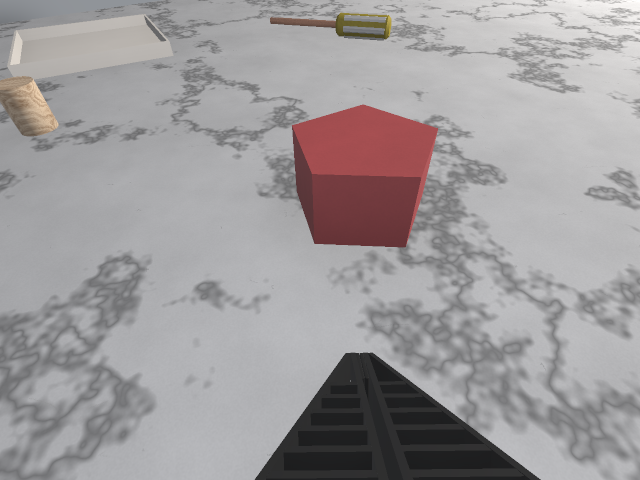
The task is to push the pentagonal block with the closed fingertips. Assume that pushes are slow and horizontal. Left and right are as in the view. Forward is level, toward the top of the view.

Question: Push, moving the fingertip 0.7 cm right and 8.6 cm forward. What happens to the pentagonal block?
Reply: It slides along with almost no turn.

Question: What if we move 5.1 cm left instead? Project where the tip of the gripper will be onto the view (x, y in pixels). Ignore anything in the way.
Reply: [208, 367]

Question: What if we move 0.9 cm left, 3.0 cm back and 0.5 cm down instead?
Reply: [333, 472]
